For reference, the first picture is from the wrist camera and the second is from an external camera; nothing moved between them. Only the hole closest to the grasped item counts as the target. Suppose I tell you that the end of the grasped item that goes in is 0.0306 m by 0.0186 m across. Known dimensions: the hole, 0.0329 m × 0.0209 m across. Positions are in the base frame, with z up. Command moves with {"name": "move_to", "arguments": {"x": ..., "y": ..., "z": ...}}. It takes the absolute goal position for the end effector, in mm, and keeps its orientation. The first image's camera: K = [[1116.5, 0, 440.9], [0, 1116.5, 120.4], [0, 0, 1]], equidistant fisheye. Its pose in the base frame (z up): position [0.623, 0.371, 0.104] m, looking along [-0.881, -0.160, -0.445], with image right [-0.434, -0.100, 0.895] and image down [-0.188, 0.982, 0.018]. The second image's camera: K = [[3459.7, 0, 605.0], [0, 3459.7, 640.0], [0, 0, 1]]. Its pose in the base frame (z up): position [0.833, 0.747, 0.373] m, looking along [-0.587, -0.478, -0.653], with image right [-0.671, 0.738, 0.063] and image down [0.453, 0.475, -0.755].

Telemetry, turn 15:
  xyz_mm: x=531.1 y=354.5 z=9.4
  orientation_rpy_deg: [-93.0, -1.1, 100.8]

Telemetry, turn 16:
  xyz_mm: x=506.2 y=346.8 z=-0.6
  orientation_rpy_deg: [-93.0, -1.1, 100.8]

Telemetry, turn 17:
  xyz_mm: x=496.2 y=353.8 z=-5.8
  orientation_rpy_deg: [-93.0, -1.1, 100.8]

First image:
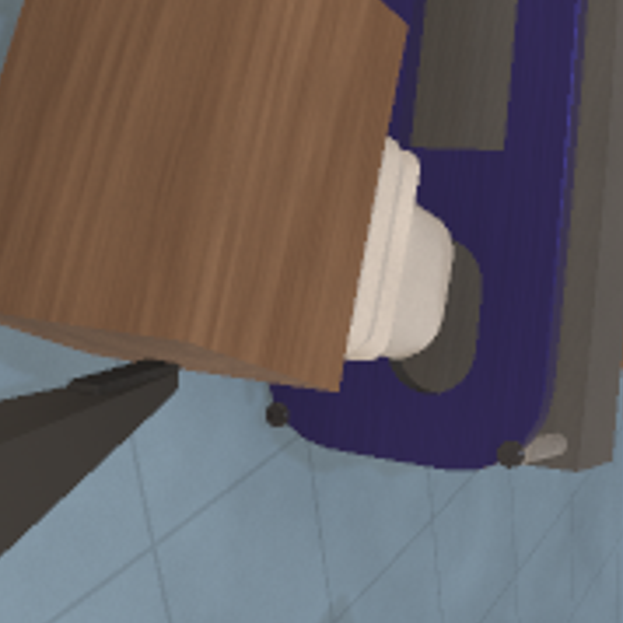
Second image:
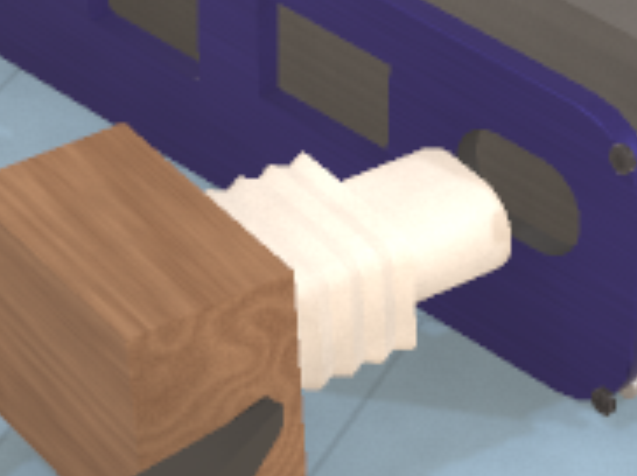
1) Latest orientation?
[-93.0, -1.1, 100.8]
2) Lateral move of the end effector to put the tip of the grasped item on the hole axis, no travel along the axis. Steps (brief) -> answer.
Now at x=496.2 y=353.8 z=-5.8
Move by x=0.0 y=5.5 z=2.0
x: 496.2 + 0.0 = 496.2
y: 353.8 + 5.5 = 359.3
z: -5.8 + 2.0 = -3.8
Final answer: {"name": "move_to", "arguments": {"x": 496.2, "y": 359.3, "z": -3.8}}
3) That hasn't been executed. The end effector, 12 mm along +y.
{"name": "move_to", "arguments": {"x": 496.2, "y": 365.8, "z": -5.8}}
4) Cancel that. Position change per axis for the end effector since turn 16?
x=-10.0 y=7.0 z=-5.2
